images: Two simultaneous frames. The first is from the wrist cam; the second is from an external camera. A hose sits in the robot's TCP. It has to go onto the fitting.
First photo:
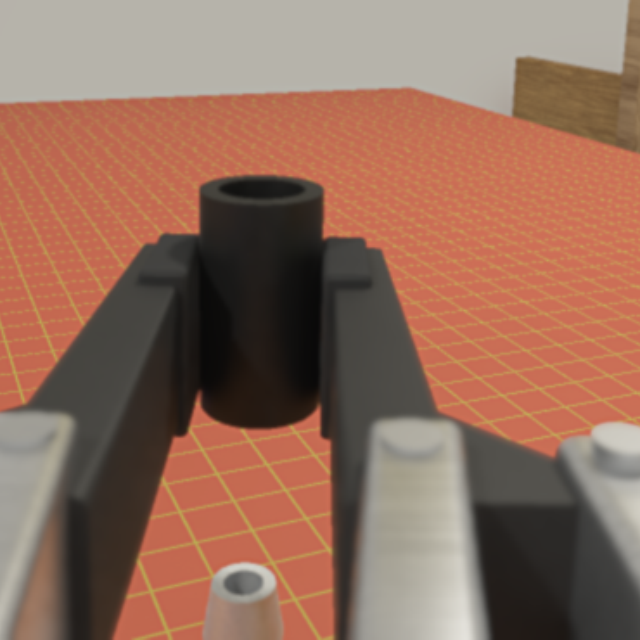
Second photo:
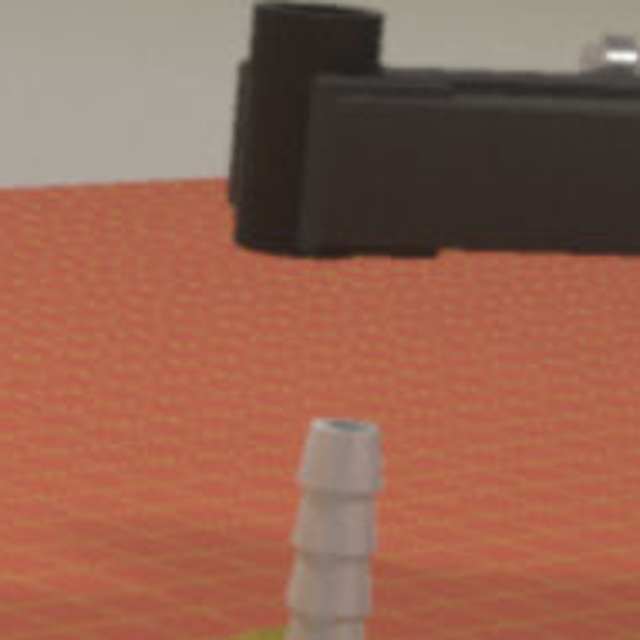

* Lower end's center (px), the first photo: (260, 402)
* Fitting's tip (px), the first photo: (243, 582)
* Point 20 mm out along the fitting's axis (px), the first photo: (244, 434)
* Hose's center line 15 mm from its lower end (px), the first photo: (261, 290)
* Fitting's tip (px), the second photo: (345, 425)
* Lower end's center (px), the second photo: (297, 249)
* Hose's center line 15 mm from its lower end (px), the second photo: (308, 120)
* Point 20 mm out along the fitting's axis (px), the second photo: (361, 257)
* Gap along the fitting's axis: 20 mm
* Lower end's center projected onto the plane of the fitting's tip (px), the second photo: (281, 422)
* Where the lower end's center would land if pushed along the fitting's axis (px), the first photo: (258, 547)
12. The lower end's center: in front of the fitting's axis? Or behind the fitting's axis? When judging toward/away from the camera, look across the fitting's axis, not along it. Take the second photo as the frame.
In front
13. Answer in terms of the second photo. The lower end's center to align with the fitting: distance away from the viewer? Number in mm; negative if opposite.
2
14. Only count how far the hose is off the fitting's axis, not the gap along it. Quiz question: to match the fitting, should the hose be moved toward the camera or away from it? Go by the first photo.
Toward it
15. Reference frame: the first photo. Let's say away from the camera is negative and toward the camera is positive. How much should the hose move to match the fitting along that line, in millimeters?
+7 mm
